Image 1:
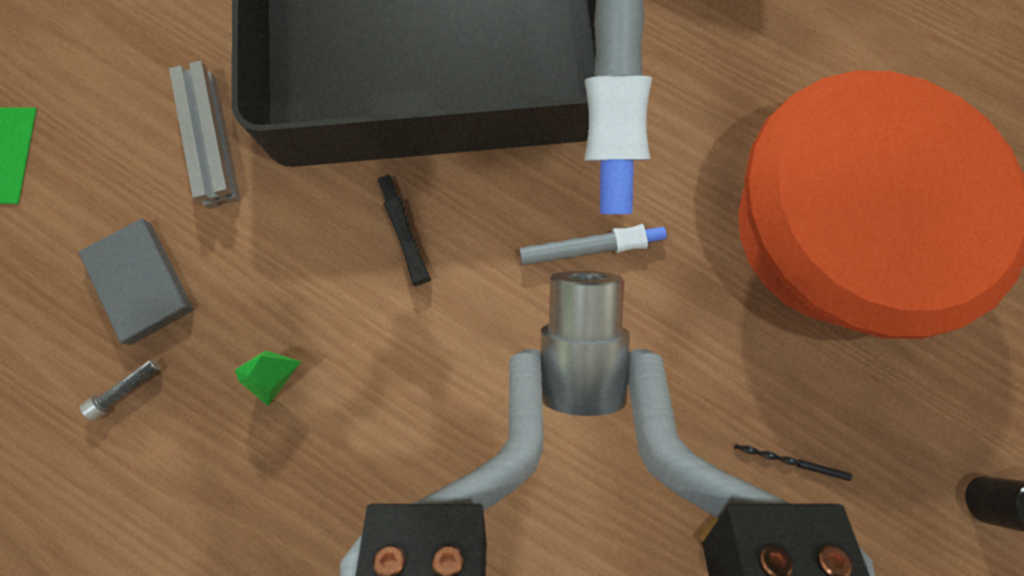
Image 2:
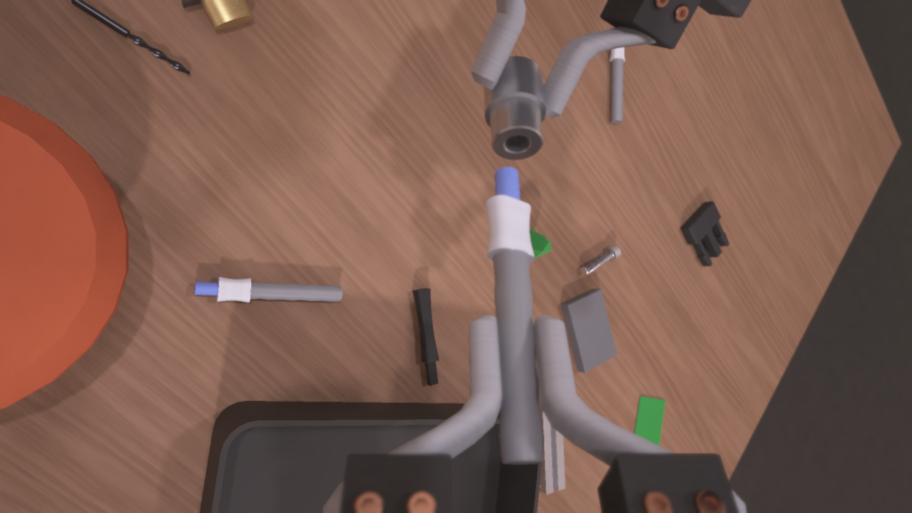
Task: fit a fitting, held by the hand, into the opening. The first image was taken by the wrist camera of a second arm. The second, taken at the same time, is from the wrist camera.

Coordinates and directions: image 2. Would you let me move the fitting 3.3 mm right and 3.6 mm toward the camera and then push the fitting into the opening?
No. That move goes the wrong way. Tilt the fitting's back end 2° toward the camera, pivoting on its tip. Shift the fitting 3.3 mm right and 3.6 mm away from the camera. Then push it straight in.
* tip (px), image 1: [616, 213]
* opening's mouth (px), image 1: [586, 276]
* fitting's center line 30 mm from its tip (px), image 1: [618, 39]
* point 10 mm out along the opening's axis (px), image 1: [588, 222]
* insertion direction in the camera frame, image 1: [-0.01, 0.98, 0.18]
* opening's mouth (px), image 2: [517, 144]
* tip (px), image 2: [506, 173]
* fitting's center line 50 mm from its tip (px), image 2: [517, 373]
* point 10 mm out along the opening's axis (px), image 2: [519, 175]
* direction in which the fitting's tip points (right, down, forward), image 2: [0.00, -0.90, 0.45]
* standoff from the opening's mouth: 11.8 mm
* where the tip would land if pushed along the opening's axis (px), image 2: [504, 136]
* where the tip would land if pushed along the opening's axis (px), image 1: [613, 277]
